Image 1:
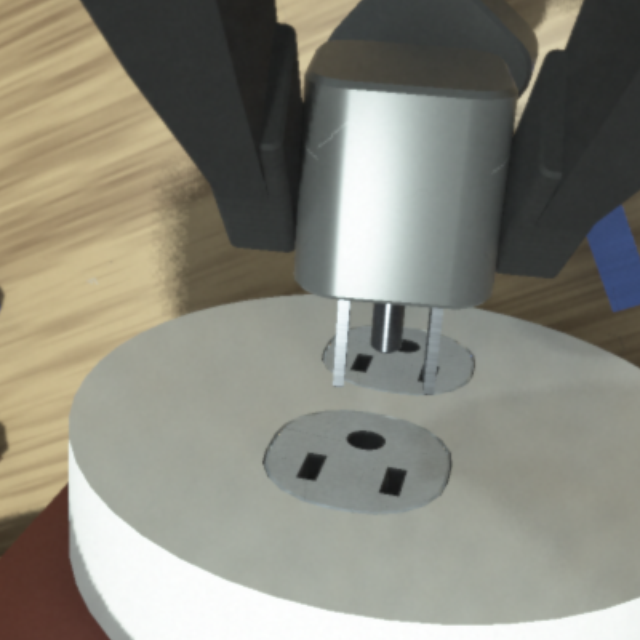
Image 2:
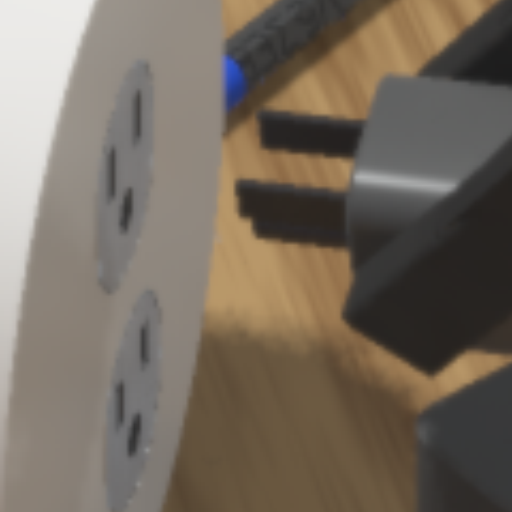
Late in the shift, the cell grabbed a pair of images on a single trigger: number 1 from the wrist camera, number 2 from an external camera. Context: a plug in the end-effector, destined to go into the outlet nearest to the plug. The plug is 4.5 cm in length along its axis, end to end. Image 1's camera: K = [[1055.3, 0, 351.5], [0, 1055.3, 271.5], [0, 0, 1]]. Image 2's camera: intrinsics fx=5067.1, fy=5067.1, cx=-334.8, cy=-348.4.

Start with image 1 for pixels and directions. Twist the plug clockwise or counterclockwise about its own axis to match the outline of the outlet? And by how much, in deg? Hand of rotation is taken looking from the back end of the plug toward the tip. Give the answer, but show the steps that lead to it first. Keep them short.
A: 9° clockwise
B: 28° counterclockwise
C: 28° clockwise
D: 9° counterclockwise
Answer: Across its tip, its midline runs from [336, 361] to [432, 369]
Matched to the outlet, that would run from [337, 358] to [432, 372]
So it's rolled about 9° counterclockwise
Answer: A

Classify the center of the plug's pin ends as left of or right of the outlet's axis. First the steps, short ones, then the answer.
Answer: Tip at [384, 365], outlet at [358, 457]
Gap along the axis ≈ 18.1 mm
Pushed straight in, it lands at [373, 472]
Its miss has a component of 15.7 px right
Scale that way ≈ 6.45 px/mm
Offset = 15.7 / 6.45 = 2.4 mm
Answer: right

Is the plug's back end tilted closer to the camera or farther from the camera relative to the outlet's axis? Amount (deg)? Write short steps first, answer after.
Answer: If it were straight, the plug would be seen about 65° from end-on
It's seen about 63° from end-on
Its back end leans 65 - 63 = 2° closer to the camera, so its tip points farther from the camera
Answer: 2° closer

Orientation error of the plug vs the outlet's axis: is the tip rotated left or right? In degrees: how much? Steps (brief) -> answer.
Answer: Tip at [384, 365]
30 mm back along its center line: [402, 170]
If it were straight, that would be at [405, 168]
The difference has a component of 3.2 px left
At about 7.29 px/mm, that's 3.2 / 7.29 = 0.4 mm
Its back end leans asin(0.4 / 30) = 1° that way, so its tip points right
Answer: 1° right

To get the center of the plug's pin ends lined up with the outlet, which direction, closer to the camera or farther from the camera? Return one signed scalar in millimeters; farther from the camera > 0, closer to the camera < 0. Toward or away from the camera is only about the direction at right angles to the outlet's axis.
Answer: 4.0
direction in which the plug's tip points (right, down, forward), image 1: [-0.07, 0.92, 0.38]
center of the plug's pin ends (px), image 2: [251, 190]
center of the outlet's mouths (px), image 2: [125, 176]
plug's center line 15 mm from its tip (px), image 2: [363, 203]
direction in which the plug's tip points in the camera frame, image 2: [-0.94, -0.08, 0.34]
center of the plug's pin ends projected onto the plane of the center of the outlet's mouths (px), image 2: [118, 168]
